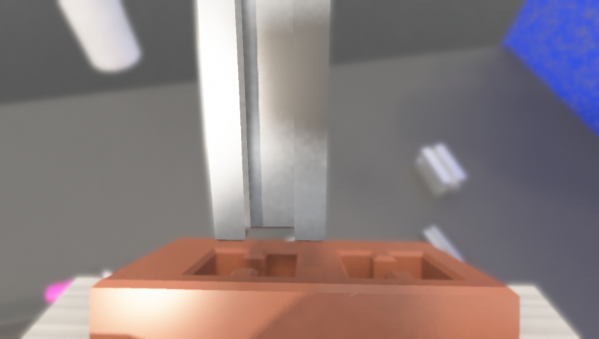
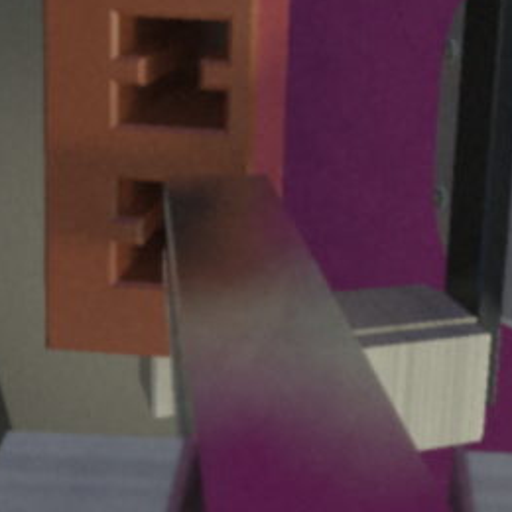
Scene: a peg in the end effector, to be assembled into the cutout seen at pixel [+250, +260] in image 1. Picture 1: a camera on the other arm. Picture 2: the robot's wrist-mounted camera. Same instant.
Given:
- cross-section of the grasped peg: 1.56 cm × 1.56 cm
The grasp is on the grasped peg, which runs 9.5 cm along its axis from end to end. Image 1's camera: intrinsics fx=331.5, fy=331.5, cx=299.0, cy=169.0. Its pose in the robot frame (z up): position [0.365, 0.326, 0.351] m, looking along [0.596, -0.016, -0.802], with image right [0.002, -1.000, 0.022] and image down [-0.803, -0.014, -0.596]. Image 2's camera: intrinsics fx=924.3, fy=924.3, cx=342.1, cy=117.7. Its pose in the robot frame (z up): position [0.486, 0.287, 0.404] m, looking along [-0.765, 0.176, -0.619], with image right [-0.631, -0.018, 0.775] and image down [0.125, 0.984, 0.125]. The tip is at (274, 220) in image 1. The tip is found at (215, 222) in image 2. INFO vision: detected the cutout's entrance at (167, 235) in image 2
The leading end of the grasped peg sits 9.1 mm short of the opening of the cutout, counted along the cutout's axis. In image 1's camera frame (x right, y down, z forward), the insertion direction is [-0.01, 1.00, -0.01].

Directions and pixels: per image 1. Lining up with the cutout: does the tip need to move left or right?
left

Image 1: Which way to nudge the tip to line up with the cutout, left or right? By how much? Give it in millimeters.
left, 4.2 mm

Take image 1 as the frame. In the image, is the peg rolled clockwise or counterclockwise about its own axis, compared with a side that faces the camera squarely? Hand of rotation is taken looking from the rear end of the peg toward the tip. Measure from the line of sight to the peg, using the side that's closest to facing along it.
clockwise

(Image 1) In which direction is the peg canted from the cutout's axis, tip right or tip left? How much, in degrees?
right, 2°

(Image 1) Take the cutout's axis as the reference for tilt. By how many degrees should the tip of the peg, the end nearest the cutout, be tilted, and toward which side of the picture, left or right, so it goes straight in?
2° to the left

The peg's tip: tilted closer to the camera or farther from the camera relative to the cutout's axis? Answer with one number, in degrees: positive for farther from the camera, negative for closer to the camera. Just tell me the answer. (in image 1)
15

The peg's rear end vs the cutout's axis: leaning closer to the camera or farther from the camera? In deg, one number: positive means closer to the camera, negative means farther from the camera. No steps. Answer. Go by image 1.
15

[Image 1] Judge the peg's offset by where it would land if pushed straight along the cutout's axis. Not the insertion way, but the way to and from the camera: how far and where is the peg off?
10.1 mm too close to the camera

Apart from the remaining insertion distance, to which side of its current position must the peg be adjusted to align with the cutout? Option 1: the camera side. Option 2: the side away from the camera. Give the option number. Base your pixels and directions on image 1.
2

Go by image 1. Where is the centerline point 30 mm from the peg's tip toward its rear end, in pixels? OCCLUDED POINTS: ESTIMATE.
(270, 24)

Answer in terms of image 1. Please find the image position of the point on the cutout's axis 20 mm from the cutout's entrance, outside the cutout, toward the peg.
(251, 156)

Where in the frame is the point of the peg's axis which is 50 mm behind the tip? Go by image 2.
(255, 368)

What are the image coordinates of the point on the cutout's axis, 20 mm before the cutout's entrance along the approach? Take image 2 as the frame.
(134, 276)

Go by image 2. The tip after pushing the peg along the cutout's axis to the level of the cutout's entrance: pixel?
(225, 206)

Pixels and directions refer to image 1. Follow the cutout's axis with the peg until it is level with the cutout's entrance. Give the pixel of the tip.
(274, 276)

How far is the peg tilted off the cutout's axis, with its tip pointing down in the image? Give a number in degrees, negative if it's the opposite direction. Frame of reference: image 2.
-1

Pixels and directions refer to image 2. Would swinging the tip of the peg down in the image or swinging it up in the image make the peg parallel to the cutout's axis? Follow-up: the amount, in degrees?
down, 1°
